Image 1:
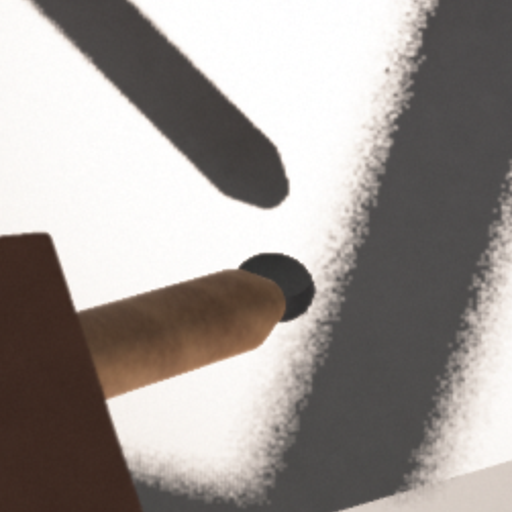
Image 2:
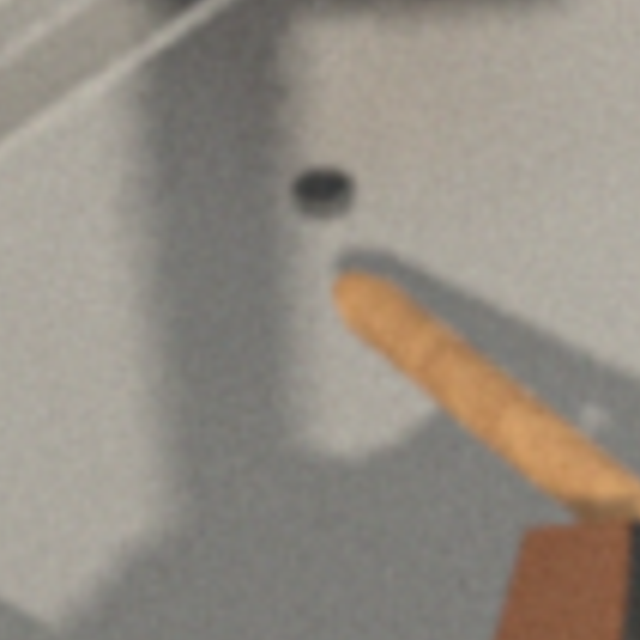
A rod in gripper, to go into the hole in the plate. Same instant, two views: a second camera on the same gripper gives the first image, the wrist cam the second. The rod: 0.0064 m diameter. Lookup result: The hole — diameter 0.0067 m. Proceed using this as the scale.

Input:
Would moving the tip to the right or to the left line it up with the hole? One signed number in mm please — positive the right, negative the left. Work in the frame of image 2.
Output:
-0.5
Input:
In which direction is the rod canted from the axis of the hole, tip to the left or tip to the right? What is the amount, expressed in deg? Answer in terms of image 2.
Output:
Left, 32°
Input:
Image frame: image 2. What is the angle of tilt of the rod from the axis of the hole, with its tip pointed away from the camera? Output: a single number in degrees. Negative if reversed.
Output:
-13
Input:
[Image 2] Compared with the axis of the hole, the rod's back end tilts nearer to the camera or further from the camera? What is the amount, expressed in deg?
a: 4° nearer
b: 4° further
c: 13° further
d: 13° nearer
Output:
c
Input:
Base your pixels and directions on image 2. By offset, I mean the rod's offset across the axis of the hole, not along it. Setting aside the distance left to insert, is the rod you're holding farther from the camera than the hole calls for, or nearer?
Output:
Farther
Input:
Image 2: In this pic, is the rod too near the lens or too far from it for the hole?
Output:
Too far
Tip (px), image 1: (265, 301)
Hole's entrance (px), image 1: (273, 287)
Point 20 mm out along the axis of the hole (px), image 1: (256, 425)
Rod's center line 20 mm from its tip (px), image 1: (106, 351)
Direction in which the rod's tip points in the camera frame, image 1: [0.68, -0.06, 0.73]
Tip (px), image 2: (345, 286)
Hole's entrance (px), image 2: (324, 194)
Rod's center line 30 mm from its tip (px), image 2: (554, 455)
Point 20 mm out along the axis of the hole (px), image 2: (343, 301)
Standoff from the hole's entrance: 10.4 mm
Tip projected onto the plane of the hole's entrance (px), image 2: (335, 232)
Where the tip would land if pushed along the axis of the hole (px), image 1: (274, 235)
